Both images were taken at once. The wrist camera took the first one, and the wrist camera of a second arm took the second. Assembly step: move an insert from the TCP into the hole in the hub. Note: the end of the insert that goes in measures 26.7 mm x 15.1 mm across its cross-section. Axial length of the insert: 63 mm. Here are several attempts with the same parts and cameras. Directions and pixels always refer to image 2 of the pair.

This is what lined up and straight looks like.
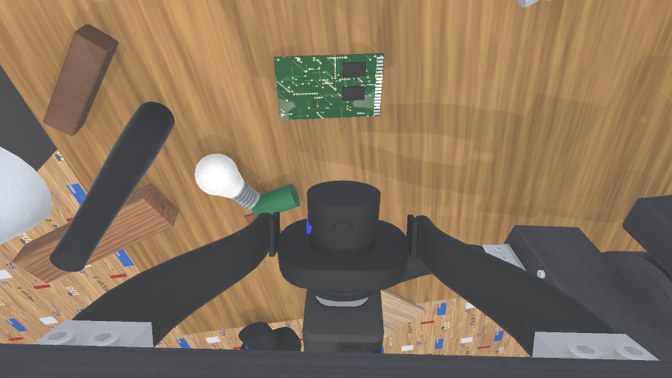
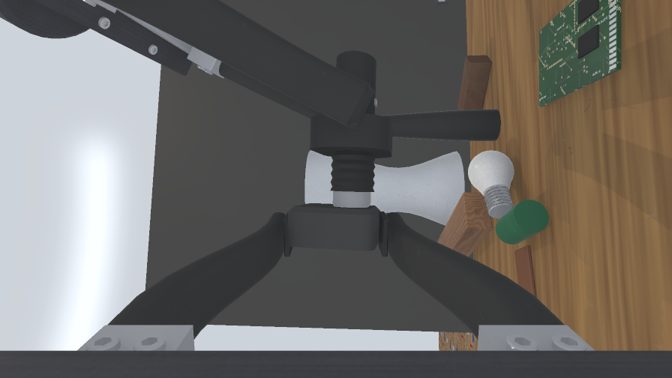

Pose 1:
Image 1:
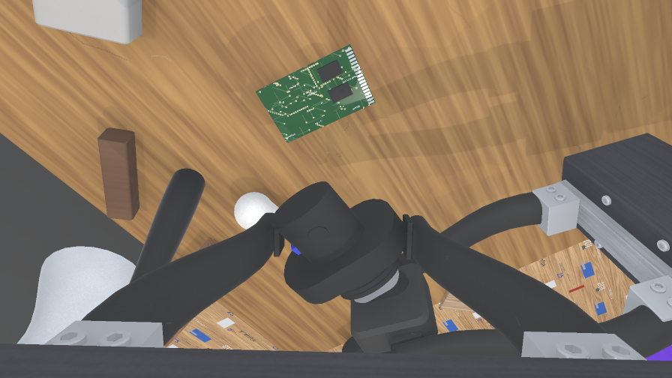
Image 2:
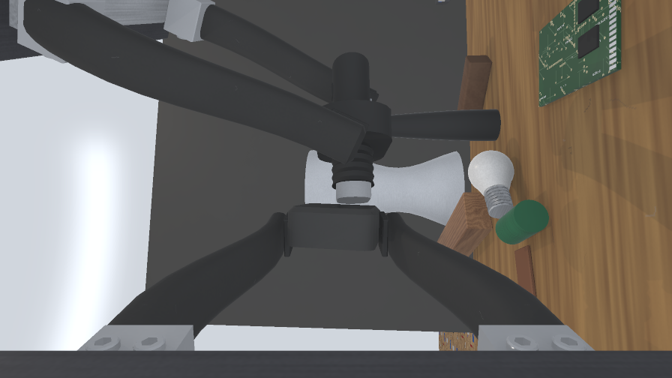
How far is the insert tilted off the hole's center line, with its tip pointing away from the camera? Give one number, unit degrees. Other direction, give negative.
-9
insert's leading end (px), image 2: x=353, y=200
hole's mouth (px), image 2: x=352, y=206
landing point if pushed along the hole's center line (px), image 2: x=353, y=206
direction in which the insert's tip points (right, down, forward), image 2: [0.01, 0.99, -0.15]
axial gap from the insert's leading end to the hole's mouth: 2.5 mm

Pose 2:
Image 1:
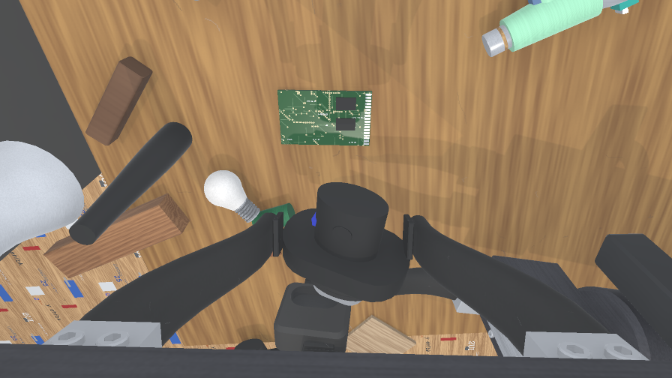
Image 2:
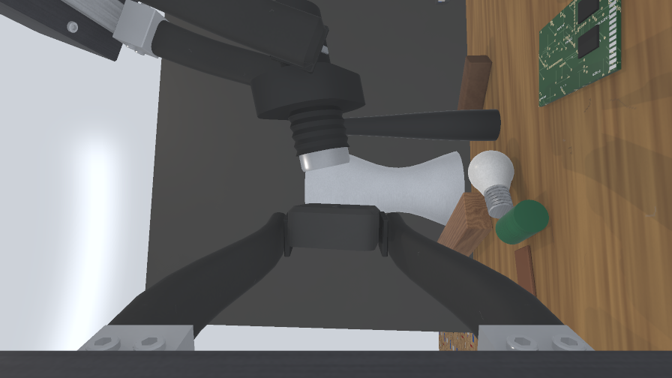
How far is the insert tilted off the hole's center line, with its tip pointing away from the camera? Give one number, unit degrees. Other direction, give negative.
4
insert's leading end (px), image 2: x=327, y=167
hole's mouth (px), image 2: x=352, y=206
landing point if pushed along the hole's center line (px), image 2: x=326, y=207
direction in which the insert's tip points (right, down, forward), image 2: [0.20, 0.98, 0.07]
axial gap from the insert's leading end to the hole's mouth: 16.3 mm

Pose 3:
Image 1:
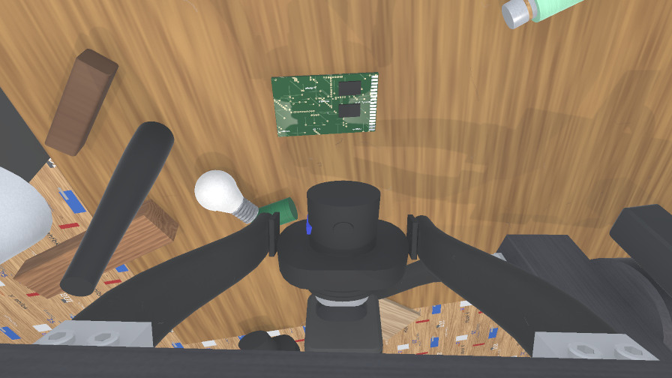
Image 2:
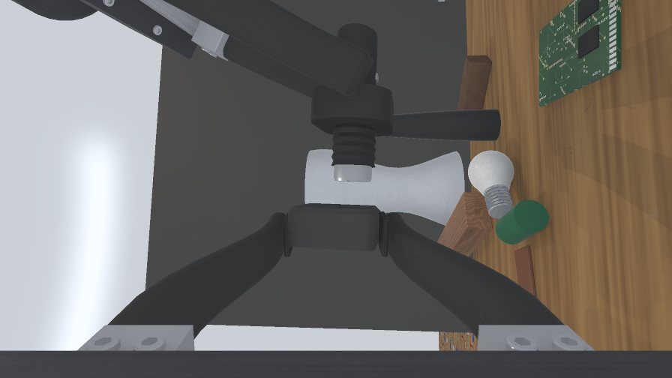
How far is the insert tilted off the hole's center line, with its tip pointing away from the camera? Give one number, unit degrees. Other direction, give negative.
0
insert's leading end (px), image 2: x=353, y=181
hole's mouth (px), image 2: x=352, y=206
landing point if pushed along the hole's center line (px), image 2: x=352, y=206
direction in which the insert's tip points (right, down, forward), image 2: [-0.03, 1.00, 0.01]
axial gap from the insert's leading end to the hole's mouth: 11.0 mm

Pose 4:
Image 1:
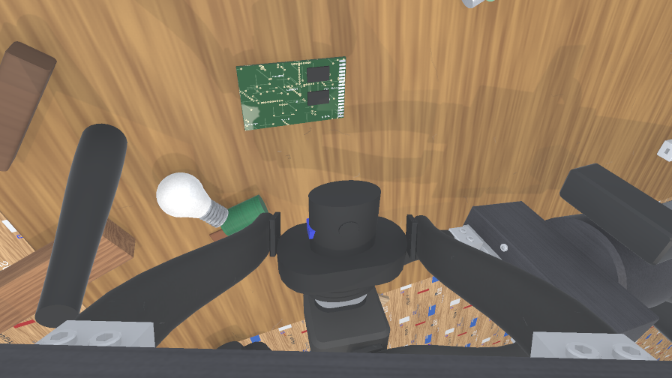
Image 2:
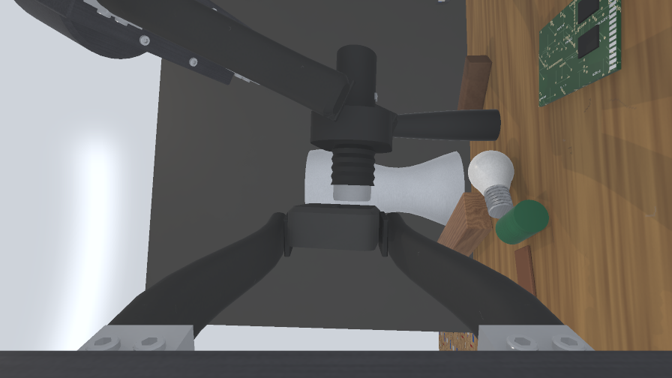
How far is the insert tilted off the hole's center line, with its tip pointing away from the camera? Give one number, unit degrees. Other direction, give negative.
0
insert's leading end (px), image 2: x=352, y=200
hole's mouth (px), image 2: x=352, y=206
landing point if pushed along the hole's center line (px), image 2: x=352, y=206
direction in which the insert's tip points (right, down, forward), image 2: [-0.03, 1.00, 0.01]
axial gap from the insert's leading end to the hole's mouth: 2.7 mm
